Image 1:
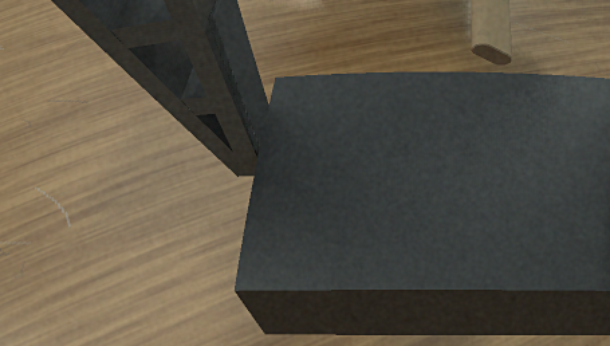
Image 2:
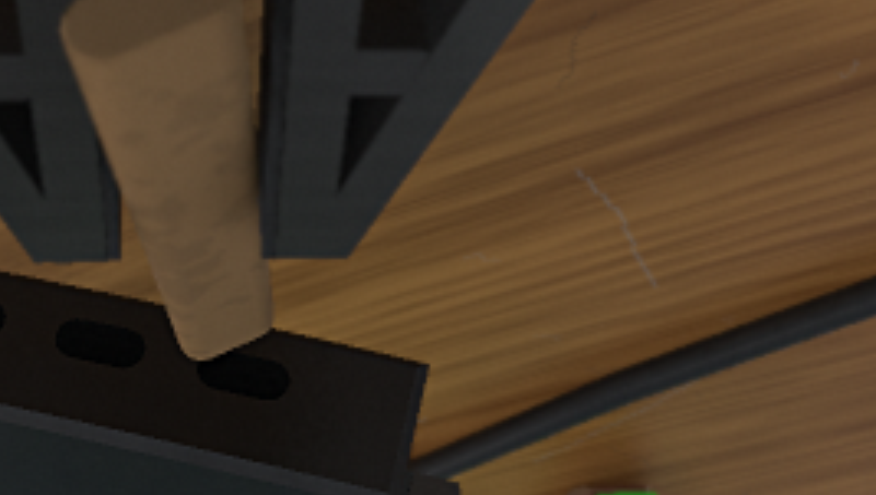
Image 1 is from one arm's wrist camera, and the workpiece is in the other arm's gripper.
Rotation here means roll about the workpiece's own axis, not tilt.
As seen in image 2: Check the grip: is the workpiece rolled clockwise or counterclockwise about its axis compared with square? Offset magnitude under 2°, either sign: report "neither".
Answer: counterclockwise
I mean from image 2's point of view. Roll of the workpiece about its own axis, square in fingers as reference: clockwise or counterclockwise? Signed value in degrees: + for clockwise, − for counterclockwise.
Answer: -23
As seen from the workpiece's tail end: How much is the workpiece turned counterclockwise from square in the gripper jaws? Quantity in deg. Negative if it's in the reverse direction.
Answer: +23
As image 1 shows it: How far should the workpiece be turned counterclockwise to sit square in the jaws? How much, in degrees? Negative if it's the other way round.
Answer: +23
